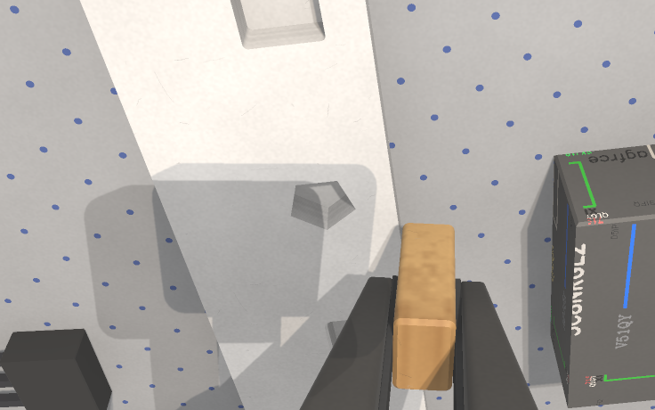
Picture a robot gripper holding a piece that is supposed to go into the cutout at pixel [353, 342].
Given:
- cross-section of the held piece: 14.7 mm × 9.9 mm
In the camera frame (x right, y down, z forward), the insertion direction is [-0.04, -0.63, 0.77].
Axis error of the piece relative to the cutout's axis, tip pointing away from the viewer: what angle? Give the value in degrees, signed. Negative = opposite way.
11
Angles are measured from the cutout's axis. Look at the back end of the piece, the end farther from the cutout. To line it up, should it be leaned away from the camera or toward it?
Away
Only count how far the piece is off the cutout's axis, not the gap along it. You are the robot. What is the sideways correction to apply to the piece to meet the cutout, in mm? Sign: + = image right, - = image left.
-16.3 mm
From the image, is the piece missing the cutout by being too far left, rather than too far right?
No
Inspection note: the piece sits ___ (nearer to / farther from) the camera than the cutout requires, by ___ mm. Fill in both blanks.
Nearer to, 37.1 mm
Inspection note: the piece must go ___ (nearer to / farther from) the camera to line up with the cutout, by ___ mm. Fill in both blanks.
Farther from, 37.1 mm
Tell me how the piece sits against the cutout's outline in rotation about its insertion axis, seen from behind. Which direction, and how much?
Clockwise, 7 degrees
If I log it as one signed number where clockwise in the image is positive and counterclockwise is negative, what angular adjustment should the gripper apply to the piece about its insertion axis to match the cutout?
-7°
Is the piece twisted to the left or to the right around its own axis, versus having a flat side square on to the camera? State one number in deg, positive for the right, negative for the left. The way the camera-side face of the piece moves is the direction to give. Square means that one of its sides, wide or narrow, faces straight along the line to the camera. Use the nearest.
0
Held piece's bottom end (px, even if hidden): (427, 254)
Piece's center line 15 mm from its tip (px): (425, 301)
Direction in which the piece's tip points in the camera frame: [0.05, -0.48, 0.88]
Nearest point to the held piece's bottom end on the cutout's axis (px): (352, 374)
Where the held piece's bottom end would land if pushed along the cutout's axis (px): (424, 222)
